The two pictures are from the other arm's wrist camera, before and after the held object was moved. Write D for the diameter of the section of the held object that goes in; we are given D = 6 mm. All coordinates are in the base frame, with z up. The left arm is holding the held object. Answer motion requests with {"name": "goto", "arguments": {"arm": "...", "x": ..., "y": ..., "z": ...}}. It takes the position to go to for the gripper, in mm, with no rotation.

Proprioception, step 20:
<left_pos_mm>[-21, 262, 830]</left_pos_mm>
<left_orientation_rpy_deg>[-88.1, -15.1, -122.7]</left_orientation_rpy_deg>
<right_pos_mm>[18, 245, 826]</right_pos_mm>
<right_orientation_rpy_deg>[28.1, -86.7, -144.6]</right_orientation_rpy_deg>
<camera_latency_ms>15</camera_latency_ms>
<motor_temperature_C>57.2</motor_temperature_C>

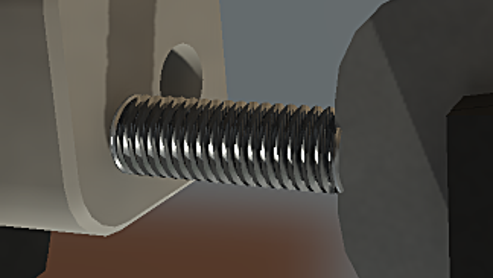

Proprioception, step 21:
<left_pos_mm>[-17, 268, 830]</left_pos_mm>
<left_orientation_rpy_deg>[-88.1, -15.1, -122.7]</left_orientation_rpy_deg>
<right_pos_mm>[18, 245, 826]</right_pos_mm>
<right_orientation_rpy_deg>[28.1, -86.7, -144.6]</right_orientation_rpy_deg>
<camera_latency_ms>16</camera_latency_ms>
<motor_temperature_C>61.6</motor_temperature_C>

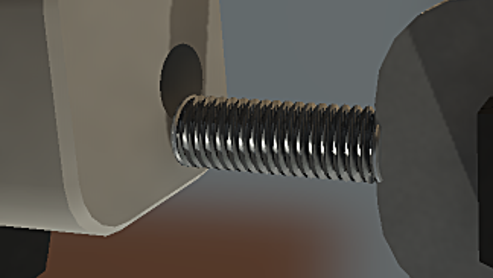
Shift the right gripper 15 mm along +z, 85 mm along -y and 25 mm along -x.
{"name": "goto", "arguments": {"arm": "right", "x": -7, "y": 160, "z": 841}}
